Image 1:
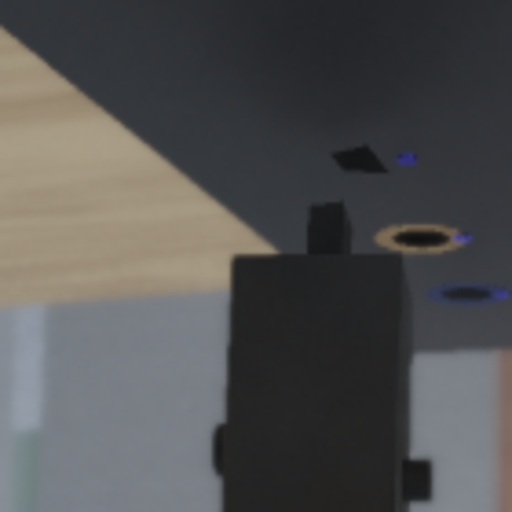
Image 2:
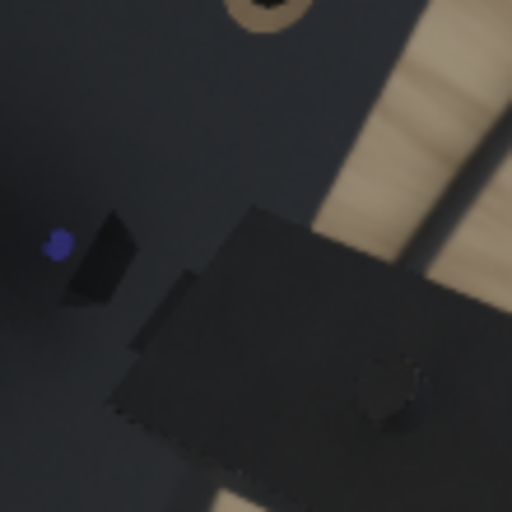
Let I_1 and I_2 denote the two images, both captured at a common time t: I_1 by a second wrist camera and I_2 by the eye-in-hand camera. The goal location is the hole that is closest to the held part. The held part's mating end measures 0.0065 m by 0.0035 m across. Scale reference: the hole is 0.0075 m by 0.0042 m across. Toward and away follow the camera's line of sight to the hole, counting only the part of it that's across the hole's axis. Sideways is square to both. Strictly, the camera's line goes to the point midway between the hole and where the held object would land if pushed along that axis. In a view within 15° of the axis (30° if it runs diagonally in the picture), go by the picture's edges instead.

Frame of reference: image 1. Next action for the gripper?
Turn the held part 10° counterclockwise, as seen from its rear end. Shift the held part 2.6 mm right and 0.7 mm away from the camera. Then push it straight in.
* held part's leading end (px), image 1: (330,213)
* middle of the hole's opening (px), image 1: (357,161)
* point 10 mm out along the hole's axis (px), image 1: (356,262)
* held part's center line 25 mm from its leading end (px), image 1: (322,473)
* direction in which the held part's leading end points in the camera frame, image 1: [0.02, -0.99, 0.15]
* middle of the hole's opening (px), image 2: (104,266)
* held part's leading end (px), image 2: (169,318)
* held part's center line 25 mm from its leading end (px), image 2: (443,446)
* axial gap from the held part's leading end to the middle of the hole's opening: 5.5 mm
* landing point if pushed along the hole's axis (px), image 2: (114,295)
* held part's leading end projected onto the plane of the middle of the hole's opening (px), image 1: (330,157)
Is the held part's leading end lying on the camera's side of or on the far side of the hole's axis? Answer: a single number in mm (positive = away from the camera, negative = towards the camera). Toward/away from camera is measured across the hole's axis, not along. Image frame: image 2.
2.2
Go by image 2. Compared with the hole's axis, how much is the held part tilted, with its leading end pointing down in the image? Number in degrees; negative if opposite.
-2
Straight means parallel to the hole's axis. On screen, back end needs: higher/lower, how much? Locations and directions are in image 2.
Higher, 2°
